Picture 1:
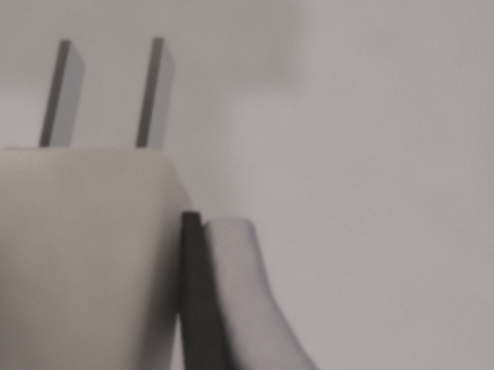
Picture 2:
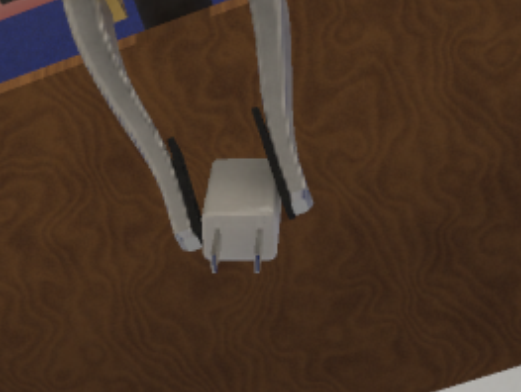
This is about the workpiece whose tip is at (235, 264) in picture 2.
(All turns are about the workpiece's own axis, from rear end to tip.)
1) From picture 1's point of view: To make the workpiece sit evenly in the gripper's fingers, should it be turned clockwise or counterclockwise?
clockwise
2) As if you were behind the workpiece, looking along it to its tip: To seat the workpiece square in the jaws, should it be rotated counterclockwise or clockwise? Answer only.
clockwise
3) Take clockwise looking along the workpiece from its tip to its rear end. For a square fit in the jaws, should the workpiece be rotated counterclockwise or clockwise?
counterclockwise
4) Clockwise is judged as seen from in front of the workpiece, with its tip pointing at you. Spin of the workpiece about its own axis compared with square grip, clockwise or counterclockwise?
clockwise
